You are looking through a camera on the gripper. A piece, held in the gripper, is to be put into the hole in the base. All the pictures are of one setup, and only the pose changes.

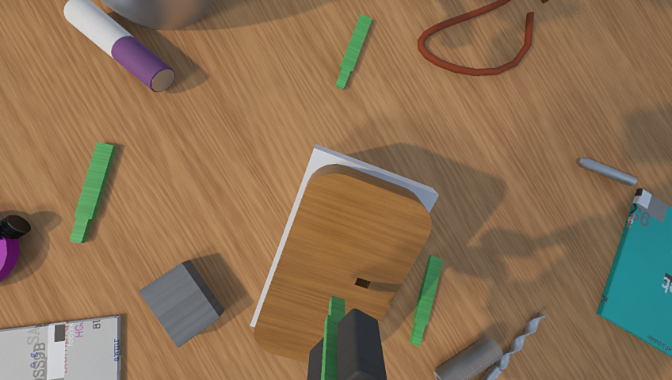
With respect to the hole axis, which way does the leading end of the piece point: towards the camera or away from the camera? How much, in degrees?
6° away

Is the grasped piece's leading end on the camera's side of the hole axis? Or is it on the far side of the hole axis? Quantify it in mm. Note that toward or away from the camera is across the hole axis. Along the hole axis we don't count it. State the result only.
2 mm to the camera's side

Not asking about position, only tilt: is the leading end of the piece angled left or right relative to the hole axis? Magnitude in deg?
0°
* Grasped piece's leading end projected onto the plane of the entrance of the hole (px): (336,279)
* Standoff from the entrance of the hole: 12 mm

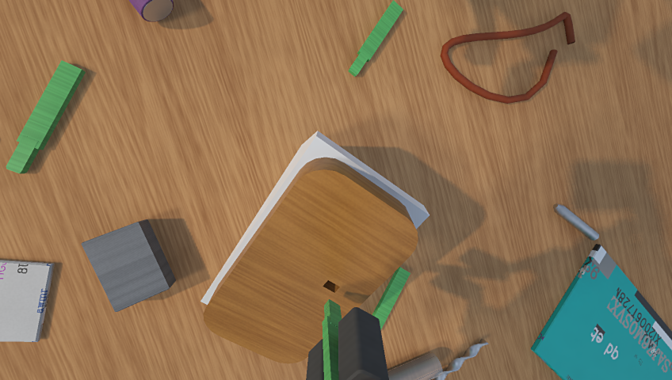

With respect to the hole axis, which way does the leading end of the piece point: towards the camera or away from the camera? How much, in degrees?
13° away

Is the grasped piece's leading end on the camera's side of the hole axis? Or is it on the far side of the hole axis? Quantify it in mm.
2 mm to the far side

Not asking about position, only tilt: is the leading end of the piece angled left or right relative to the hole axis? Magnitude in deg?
4° left
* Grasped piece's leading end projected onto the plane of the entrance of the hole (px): (332,289)
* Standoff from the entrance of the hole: 7 mm

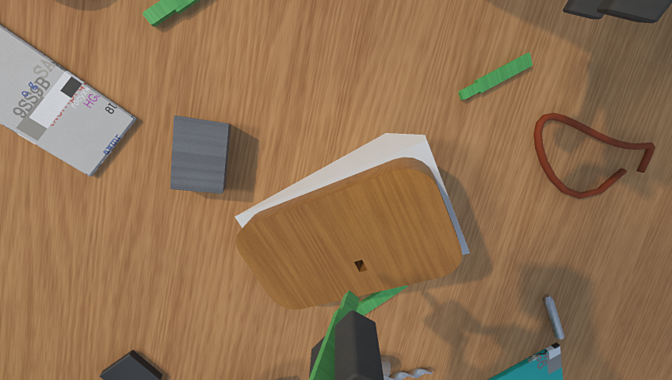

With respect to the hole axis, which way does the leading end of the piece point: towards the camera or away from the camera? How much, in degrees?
8° away

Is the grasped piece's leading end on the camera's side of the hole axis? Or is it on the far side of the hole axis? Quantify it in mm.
2 mm to the camera's side

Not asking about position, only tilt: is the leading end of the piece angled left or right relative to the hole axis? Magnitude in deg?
4° right
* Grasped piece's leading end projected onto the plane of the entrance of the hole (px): (358,262)
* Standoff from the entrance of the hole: 19 mm
